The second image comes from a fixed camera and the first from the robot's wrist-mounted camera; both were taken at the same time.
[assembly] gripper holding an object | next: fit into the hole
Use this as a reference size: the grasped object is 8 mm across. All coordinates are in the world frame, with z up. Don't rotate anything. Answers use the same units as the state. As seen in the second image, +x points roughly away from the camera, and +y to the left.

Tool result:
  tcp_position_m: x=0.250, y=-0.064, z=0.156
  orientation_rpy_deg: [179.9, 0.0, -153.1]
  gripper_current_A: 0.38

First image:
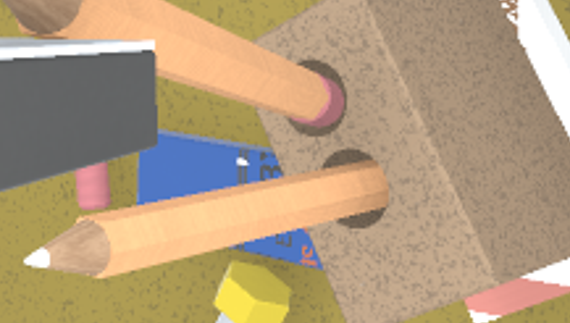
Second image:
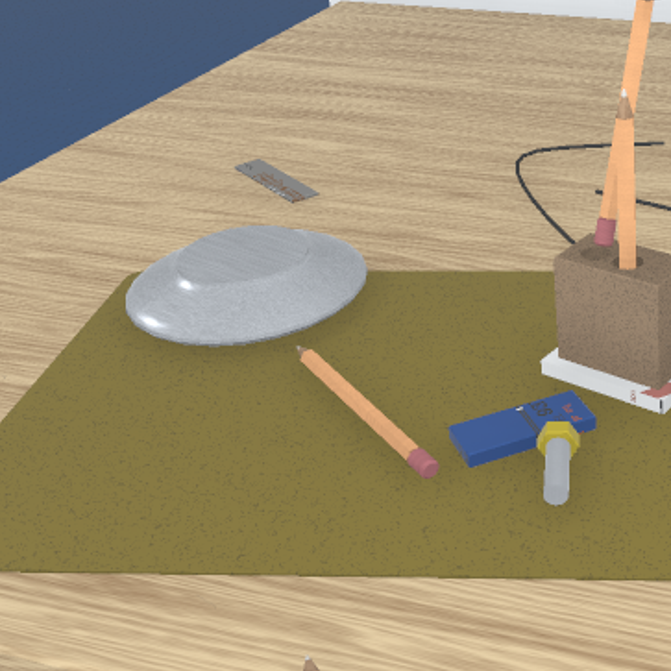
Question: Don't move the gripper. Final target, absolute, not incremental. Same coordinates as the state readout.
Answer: x=0.250, y=-0.064, z=0.156
